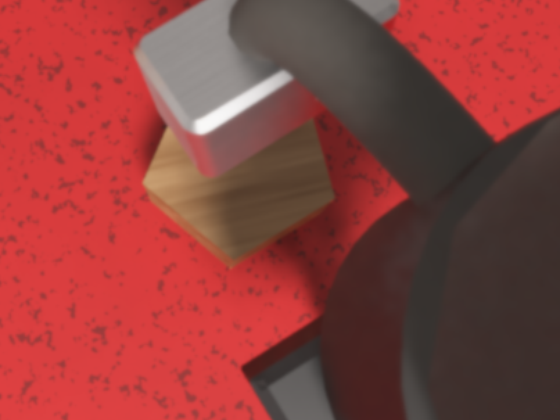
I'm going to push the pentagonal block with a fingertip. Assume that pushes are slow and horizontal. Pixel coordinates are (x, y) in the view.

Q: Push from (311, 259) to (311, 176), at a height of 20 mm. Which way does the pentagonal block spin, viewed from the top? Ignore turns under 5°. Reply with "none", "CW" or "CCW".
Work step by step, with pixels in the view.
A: In the view, it goes mostly up.
The center of mass is at (238, 171).
The push's line passes right of the center of mass.
Pushing up, right of the center of mass, turns it counterclockwise.
Answer: CCW
